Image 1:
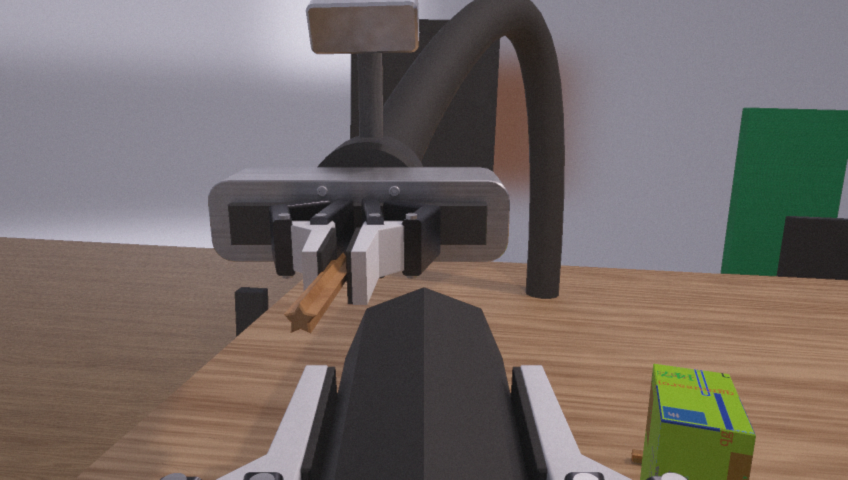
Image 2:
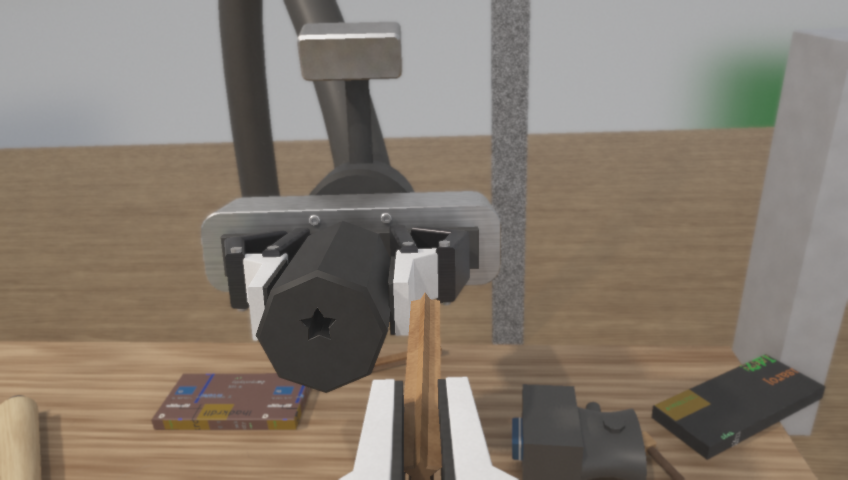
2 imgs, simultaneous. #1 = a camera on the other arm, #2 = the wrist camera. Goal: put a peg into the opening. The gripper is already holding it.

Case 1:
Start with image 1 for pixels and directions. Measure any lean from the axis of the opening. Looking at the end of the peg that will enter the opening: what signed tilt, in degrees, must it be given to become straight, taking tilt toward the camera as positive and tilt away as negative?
-10°
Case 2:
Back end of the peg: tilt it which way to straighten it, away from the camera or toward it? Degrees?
Toward the camera, 10°
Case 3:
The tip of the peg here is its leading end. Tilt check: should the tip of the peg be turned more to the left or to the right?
right
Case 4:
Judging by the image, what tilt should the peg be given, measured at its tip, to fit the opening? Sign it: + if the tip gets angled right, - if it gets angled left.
5°
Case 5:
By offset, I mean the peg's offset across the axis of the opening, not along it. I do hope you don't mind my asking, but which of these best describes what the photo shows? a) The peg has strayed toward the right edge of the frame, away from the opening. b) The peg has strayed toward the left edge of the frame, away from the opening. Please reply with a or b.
b
